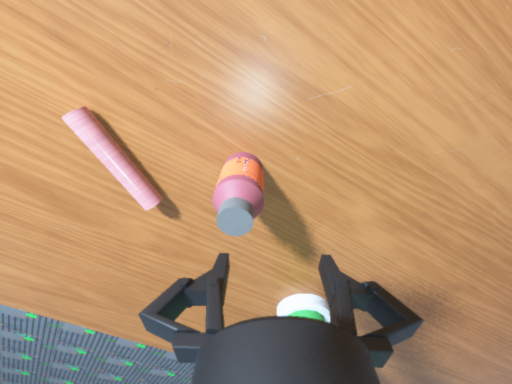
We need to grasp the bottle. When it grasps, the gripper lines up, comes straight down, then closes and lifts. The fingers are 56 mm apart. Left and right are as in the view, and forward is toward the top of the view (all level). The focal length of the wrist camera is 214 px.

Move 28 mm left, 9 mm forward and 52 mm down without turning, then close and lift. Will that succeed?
Yes

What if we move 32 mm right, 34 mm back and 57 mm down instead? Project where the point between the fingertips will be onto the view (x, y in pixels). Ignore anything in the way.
[304, 238]
